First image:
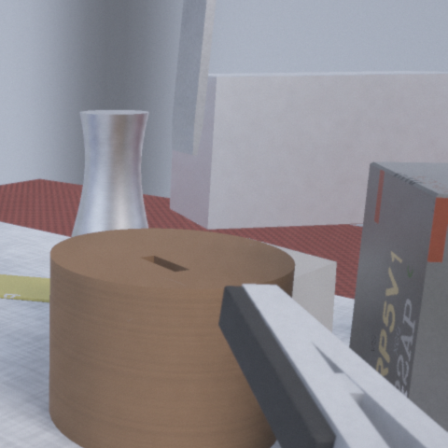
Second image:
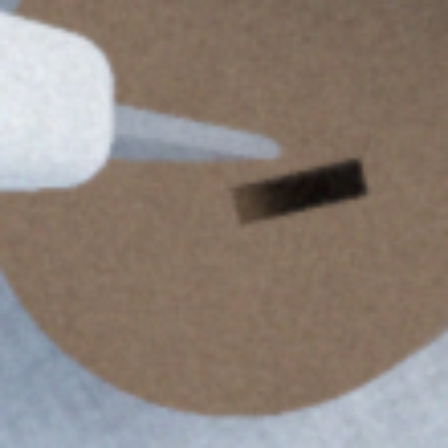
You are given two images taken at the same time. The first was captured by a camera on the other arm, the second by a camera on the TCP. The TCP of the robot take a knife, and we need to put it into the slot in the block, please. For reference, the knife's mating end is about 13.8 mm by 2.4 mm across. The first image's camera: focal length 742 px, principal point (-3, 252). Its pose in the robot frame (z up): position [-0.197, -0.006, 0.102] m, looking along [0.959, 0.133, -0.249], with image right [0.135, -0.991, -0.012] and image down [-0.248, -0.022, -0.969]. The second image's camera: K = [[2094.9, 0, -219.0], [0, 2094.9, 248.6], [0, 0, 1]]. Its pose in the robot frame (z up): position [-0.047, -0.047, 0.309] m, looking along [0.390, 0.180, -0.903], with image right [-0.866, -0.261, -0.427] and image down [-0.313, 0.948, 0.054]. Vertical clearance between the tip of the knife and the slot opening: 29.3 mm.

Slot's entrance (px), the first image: (164, 263)
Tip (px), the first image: (184, 152)
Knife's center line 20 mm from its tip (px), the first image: (191, 74)
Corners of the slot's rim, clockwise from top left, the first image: (139, 257), (154, 255), (190, 269), (175, 271)
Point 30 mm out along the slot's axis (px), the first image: (169, 151)
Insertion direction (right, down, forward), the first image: [0.01, 0.97, 0.25]
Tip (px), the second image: (220, 152)
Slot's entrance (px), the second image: (298, 192)
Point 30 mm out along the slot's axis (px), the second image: (243, 200)
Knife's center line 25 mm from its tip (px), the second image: (159, 142)
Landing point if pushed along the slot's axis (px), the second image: (276, 149)
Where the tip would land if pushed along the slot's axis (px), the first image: (178, 259)
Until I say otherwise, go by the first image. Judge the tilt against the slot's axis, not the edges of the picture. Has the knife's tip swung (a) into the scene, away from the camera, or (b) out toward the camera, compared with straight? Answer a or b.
b
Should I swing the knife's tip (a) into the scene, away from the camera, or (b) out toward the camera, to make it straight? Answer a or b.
a
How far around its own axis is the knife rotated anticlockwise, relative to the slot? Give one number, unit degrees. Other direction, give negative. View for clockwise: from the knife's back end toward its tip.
-13
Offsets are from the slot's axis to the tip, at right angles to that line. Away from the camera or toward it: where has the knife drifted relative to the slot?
Away from it
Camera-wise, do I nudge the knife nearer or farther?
nearer
